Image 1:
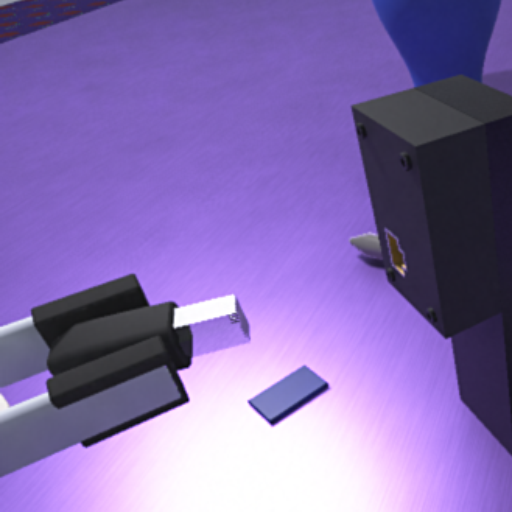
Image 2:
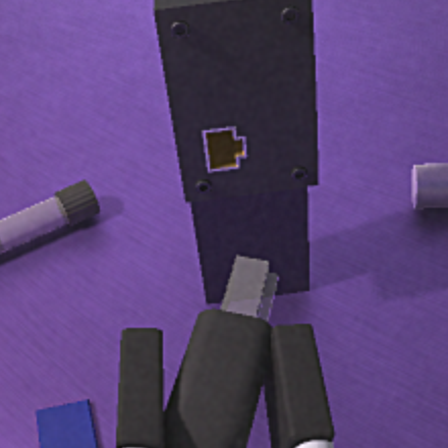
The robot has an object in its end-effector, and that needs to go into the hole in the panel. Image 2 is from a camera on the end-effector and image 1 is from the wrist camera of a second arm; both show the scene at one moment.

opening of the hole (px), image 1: x=395, y=252
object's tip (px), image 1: x=243, y=318
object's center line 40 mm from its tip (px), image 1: x=76, y=360
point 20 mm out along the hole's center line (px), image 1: x=331, y=278
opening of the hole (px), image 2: x=221, y=149
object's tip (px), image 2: x=250, y=275
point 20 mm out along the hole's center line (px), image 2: x=227, y=200
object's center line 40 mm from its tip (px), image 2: x=200, y=446
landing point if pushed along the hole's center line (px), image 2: x=232, y=147
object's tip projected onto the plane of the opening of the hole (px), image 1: x=399, y=255
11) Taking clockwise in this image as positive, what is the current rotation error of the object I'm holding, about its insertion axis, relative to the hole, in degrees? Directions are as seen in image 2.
+8°
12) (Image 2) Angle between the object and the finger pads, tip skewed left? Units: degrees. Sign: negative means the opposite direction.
-17
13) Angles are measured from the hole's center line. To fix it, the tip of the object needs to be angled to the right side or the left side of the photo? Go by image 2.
It needs to be angled to the left side.
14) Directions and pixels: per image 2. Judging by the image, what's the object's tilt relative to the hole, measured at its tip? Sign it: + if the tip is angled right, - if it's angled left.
18°
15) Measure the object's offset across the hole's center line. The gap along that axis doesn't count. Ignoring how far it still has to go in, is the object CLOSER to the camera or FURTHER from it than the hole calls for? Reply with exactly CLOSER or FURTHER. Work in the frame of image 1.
CLOSER
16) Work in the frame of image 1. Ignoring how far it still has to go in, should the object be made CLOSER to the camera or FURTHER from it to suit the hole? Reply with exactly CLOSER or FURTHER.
FURTHER
